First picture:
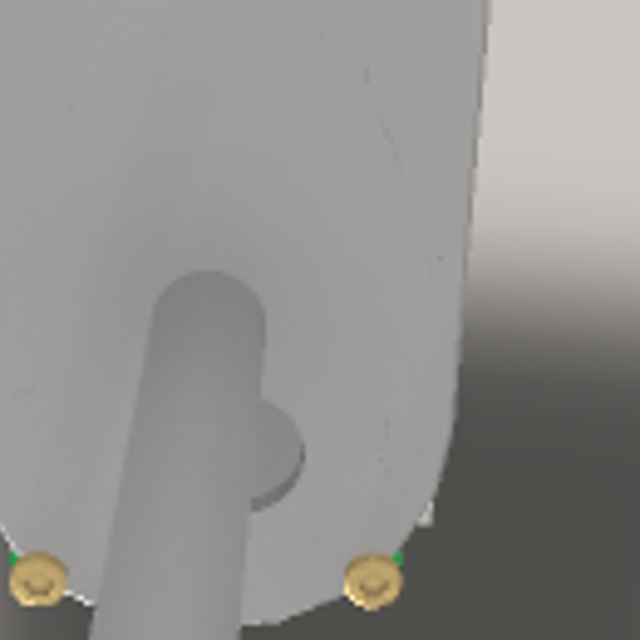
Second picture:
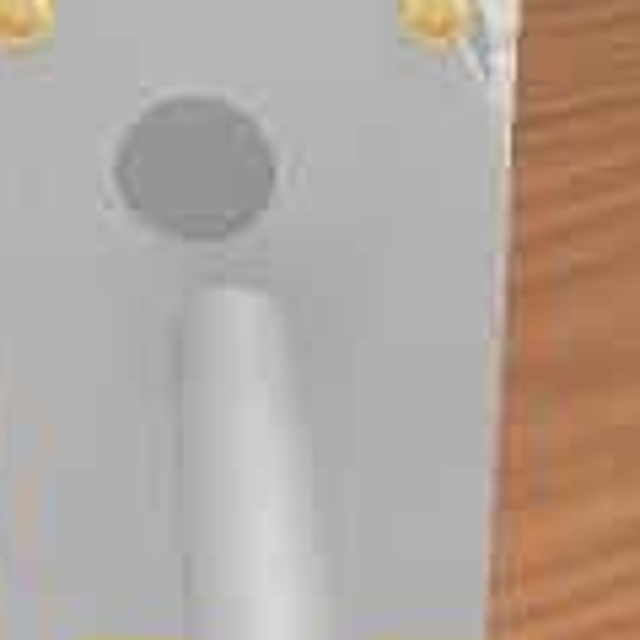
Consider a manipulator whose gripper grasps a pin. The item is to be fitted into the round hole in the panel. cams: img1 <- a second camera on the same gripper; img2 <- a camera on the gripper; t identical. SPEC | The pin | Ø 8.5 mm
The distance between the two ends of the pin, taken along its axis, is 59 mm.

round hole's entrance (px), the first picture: (236, 456)
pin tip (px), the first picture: (208, 324)
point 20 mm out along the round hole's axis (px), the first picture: (243, 597)
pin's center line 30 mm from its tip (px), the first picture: (179, 535)
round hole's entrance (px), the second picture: (195, 171)
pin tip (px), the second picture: (232, 343)
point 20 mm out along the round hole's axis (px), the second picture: (181, 309)
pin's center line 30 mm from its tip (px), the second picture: (255, 586)
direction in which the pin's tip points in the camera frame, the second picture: [-0.05, -0.57, 0.82]
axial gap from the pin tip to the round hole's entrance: 1.7 mm
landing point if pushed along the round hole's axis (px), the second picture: (232, 332)
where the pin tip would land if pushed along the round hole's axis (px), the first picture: (208, 314)
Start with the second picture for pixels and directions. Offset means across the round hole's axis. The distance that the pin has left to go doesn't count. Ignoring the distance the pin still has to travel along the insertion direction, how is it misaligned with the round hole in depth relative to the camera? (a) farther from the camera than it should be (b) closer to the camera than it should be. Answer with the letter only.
a
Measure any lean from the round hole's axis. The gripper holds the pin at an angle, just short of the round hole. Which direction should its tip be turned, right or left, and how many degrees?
Right, 4 degrees
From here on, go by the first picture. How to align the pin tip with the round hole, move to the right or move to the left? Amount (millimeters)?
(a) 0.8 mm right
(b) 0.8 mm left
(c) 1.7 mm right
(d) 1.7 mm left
c
